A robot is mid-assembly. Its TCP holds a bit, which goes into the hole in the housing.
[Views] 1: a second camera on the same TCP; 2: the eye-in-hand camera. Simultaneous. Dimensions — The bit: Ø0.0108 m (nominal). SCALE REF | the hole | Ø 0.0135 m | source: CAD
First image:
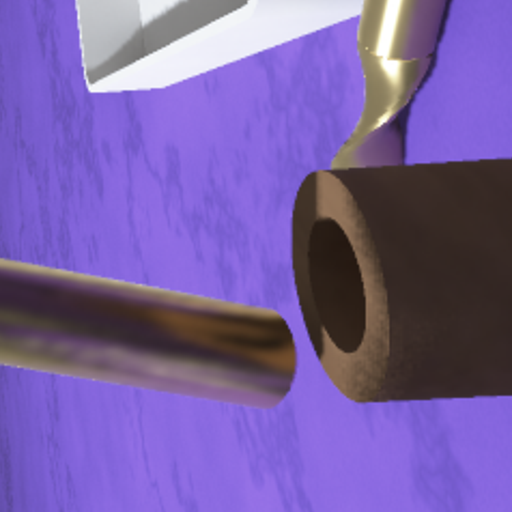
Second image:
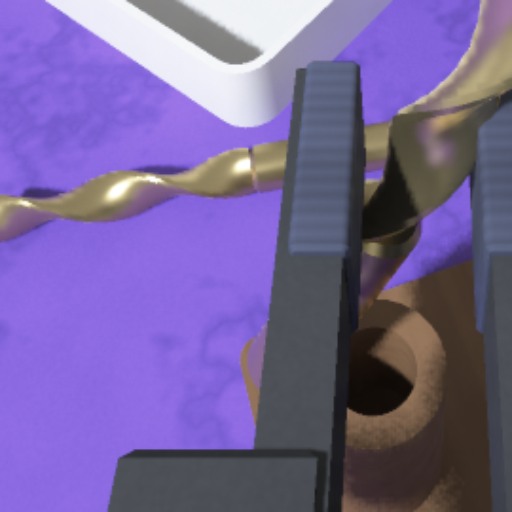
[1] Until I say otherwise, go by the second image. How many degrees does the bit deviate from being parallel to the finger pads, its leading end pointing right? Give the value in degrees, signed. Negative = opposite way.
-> -22
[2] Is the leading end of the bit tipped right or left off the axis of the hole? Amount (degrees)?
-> 22 degrees left
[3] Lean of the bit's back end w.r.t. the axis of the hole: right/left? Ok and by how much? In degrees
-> 22 degrees right
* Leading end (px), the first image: x=272, y=359
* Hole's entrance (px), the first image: x=335, y=283
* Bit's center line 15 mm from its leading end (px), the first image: x=148, y=337
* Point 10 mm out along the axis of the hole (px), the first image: x=234, y=289
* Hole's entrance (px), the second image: x=373, y=370
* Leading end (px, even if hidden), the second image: x=280, y=365
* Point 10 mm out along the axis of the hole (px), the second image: x=371, y=343
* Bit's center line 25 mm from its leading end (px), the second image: x=331, y=290
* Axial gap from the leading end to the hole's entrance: 3.7 mm
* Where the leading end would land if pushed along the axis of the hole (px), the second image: x=282, y=375
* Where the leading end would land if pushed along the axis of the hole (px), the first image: x=306, y=357
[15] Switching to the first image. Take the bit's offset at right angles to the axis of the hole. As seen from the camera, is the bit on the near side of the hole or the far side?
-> far
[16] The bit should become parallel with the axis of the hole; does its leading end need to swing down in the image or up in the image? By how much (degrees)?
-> 12 degrees up
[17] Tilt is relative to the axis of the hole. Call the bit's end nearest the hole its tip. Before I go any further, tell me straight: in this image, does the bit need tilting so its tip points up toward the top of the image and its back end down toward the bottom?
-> Yes
